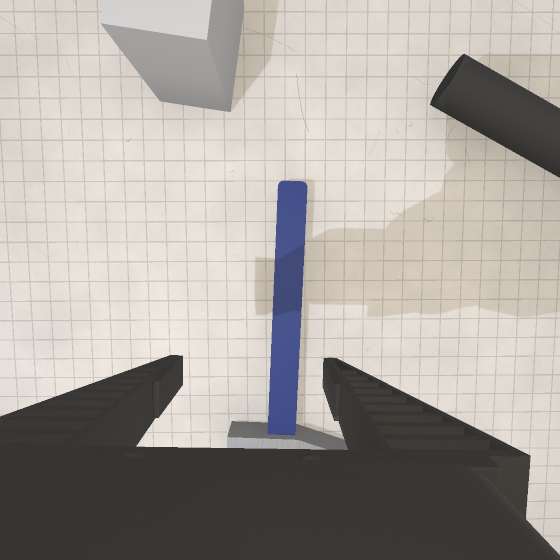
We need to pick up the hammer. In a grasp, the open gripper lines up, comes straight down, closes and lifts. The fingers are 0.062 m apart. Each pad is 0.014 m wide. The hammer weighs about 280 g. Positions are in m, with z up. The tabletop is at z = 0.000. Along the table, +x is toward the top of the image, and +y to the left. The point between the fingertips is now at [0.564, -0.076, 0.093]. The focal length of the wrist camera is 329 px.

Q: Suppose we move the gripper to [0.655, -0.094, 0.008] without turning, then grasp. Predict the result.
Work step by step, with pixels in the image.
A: Open fingertips: [243, 195] and [333, 197]
Their height above the table: 0.008 m
Way in: clear.
The fingers overlap it by 0.008 m from their tips.
Width at the pads: 0.019 m
Once gripped, the pads press on it head-on.
Weight: about 280 g
Center of mass: [277, 429], 0.164 m horizontally from the middle of where it's gripped
That's more twist than the pads can resist.
Answer: It swings in the fingers, since they grip too far from its center of mass.
